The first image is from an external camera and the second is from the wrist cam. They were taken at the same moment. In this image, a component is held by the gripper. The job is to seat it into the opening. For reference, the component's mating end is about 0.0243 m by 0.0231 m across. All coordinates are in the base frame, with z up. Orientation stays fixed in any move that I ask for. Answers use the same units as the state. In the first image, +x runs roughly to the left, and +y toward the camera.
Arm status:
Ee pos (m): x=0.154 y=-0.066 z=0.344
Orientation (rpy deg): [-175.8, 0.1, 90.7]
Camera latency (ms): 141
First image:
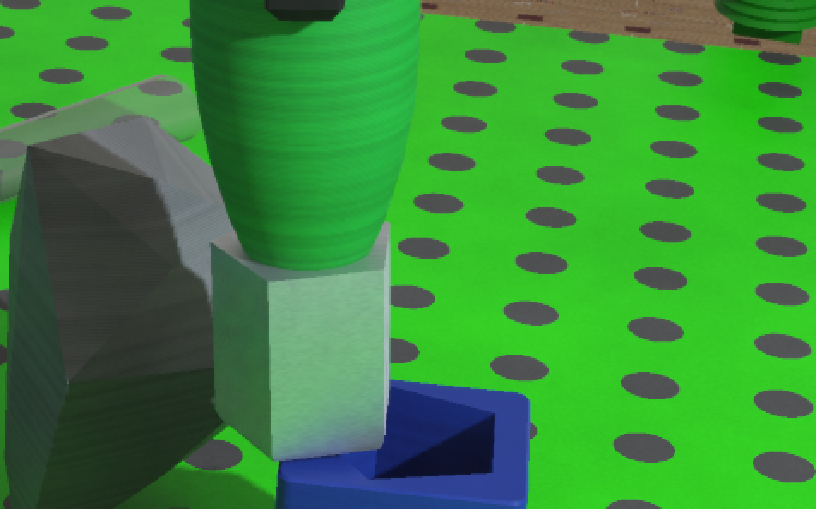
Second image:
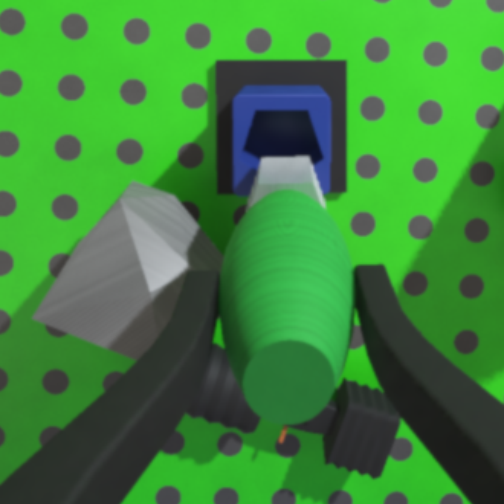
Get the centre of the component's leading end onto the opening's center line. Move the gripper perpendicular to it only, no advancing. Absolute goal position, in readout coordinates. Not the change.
x=0.141 y=-0.067 z=0.344

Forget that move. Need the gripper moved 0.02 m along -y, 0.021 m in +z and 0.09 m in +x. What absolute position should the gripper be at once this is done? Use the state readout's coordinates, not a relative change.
x=0.244 y=-0.086 z=0.365
